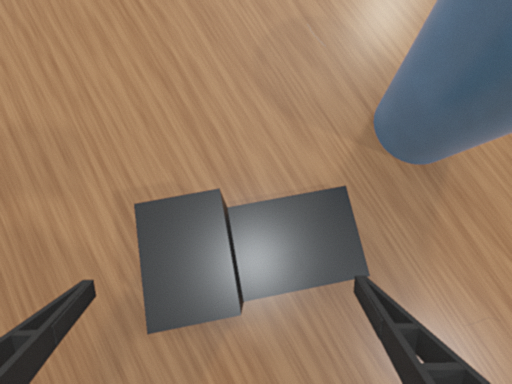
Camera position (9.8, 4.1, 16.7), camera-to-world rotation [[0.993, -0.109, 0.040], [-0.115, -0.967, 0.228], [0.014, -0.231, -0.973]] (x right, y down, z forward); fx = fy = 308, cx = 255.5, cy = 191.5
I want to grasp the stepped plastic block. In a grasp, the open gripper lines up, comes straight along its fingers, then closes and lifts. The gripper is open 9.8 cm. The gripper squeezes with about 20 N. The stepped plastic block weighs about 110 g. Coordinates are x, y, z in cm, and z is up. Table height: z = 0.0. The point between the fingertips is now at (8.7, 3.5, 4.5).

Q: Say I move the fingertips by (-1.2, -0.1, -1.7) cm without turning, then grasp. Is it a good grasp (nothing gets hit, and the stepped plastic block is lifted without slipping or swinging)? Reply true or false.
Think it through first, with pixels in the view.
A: Open fingertips: (86, 290) and (314, 286)
Their height above the table: 2.8 cm
Way in: clear.
The fingers overlap it by 2.7 cm from their tips.
Width at the pads: 3.4 cm
Once gripped, the pads press on it about 5° from head-on.
Weight: about 110 g
Center of mass: (231, 252)
The pads can hold that.
Answer: true
